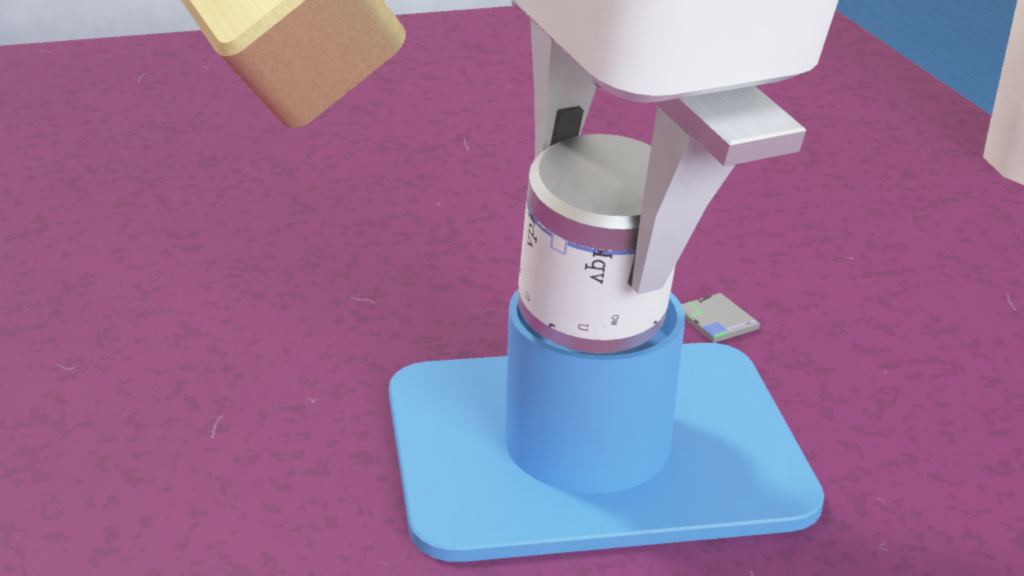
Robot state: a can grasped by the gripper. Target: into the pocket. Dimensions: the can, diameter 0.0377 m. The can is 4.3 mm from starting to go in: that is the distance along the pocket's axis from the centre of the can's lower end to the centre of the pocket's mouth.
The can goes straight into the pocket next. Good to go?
Not yet. Tilt the can's upper end 3° left and 8° away from the camera, pivoting on its lower end. Shift the can 2 mm right and 6 mm away from the camera. Then slide it straight in.
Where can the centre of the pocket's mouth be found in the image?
[596, 310]
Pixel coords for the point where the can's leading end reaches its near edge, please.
[587, 352]
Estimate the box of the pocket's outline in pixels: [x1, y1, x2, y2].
[516, 270, 676, 355]
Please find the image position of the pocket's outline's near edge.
[593, 355]
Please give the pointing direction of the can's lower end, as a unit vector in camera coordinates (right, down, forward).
[-0.07, 0.77, 0.63]
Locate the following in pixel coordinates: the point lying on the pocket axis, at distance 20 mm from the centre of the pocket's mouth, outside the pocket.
[601, 243]
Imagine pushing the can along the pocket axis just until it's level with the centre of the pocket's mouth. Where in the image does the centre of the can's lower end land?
[589, 323]
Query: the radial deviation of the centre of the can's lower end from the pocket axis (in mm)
6
